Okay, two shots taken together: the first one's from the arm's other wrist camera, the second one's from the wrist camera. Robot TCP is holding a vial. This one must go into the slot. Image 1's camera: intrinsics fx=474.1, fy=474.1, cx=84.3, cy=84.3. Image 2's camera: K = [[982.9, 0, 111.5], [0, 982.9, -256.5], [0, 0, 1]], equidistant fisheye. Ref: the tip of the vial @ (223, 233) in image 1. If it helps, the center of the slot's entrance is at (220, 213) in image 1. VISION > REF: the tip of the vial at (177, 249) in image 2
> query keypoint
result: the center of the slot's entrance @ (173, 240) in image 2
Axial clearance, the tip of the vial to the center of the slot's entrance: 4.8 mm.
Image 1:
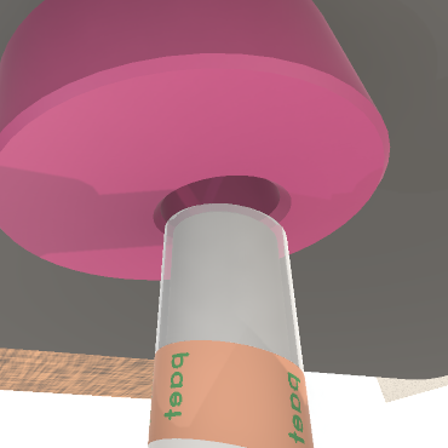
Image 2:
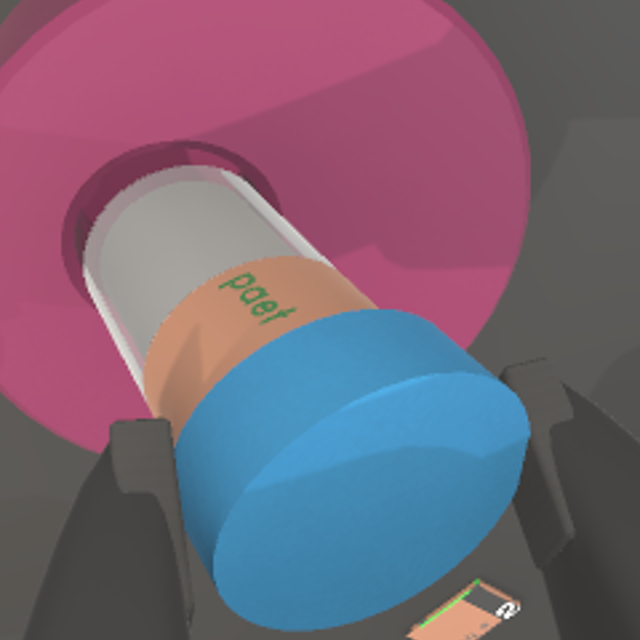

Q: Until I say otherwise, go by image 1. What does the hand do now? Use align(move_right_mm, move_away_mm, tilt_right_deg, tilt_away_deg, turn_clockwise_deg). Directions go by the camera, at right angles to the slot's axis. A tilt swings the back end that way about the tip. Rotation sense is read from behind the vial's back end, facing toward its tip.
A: align(0.4, -1.0, 10, 6, 0)
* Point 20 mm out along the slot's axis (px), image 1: (240, 298)
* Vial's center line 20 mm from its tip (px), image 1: (225, 320)
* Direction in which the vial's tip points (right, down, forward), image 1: [0.19, -0.67, 0.72]
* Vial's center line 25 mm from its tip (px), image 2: (243, 338)
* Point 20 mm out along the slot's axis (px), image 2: (192, 309)
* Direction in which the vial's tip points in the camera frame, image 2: [-0.26, 0.02, 0.97]
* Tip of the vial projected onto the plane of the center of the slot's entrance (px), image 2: (173, 234)
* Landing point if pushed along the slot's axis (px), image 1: (219, 215)
